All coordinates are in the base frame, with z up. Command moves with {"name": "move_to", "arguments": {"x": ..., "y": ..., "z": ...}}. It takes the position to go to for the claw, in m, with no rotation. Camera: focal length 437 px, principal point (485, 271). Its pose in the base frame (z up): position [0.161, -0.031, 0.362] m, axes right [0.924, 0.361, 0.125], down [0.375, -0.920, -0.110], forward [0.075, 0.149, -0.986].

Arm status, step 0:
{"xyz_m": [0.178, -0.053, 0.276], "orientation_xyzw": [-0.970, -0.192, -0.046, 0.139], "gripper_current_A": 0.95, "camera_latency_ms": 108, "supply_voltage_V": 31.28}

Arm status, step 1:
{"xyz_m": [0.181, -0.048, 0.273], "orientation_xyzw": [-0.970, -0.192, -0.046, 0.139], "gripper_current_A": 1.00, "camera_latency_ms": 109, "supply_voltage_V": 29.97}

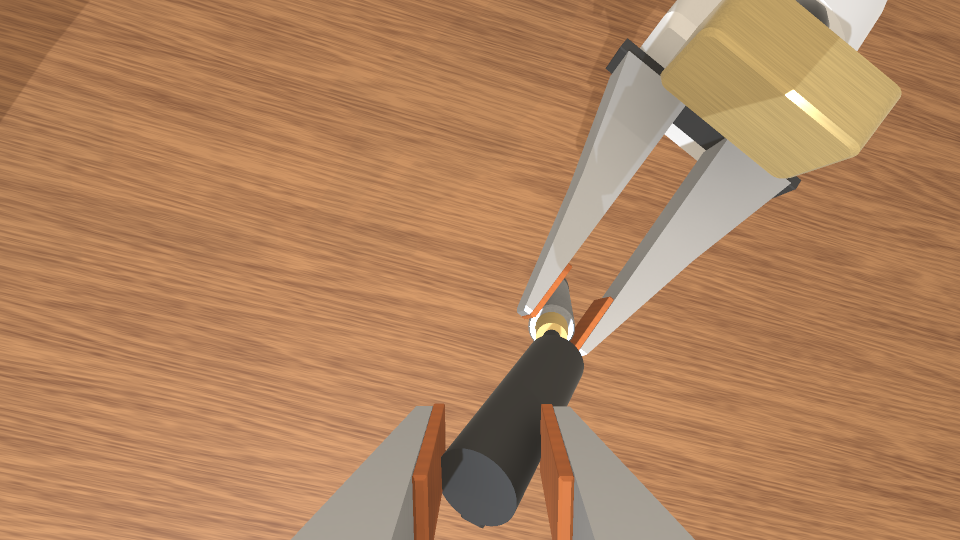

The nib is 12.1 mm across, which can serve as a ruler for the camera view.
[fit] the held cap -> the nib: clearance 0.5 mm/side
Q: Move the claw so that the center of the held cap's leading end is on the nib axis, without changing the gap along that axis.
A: {"name": "move_to", "arguments": {"x": 0.182, "y": -0.053, "z": 0.271}}
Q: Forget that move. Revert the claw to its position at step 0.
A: {"name": "move_to", "arguments": {"x": 0.178, "y": -0.053, "z": 0.276}}
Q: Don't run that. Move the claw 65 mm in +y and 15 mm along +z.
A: {"name": "move_to", "arguments": {"x": 0.181, "y": 0.017, "z": 0.288}}
